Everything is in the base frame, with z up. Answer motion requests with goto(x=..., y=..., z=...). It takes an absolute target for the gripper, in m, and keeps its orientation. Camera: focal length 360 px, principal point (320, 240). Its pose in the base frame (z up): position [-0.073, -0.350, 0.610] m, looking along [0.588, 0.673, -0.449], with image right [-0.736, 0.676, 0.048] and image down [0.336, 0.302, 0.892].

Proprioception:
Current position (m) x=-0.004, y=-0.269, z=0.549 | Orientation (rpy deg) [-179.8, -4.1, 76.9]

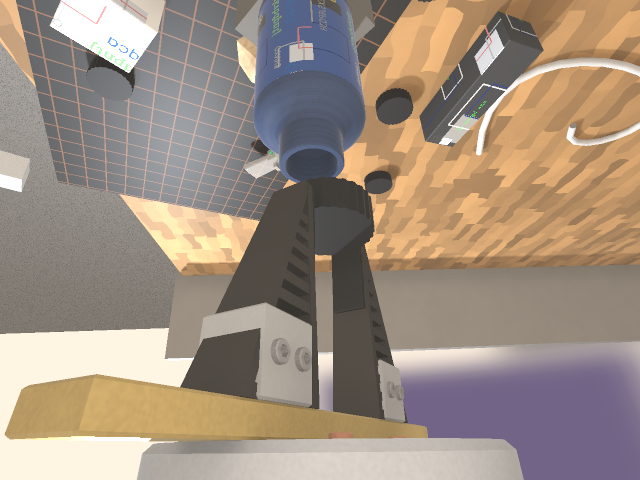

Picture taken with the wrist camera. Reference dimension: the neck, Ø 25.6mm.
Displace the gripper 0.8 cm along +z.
goto(x=-0.004, y=-0.269, z=0.557)

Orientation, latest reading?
[-179.8, -4.1, 76.9]
